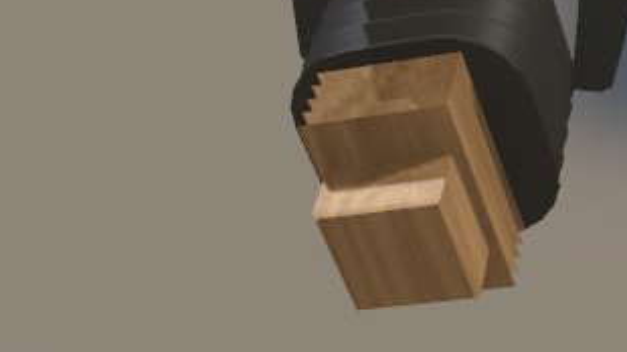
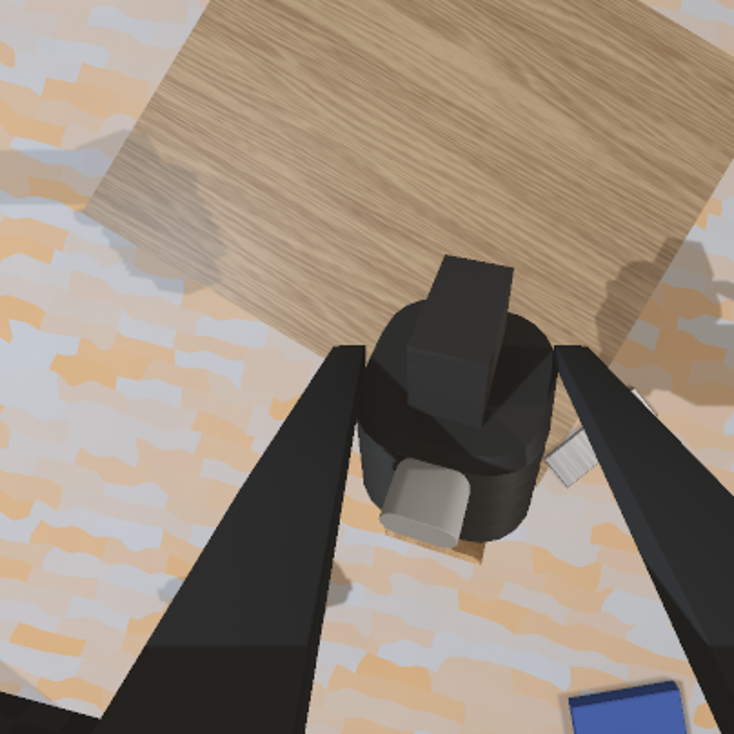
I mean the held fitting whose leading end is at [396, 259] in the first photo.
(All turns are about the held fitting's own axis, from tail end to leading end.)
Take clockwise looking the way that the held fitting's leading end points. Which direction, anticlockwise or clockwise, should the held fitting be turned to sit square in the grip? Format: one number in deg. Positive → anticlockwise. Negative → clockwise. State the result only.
+17.0
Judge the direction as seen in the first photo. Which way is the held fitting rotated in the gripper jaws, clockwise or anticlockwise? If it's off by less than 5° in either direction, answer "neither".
anticlockwise
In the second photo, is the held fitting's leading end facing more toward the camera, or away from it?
away
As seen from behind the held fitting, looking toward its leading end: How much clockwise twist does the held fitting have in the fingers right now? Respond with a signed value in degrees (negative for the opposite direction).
+17.0
